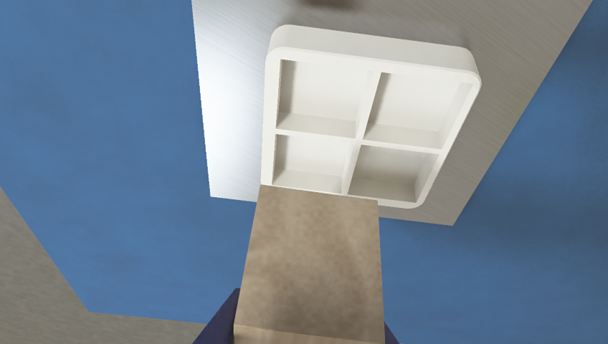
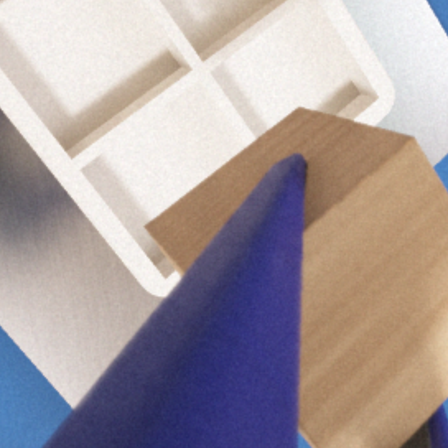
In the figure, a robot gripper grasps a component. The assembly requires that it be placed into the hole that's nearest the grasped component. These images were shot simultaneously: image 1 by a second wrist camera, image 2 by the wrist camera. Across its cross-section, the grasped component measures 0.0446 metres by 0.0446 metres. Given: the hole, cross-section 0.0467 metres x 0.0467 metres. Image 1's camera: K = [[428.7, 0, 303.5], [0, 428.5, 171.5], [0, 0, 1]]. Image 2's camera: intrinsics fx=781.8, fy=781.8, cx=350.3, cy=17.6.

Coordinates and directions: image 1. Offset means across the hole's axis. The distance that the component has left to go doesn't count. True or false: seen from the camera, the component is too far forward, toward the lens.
False

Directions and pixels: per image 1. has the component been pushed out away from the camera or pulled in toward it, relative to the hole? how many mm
pushed out away from the camera, 1.6 mm
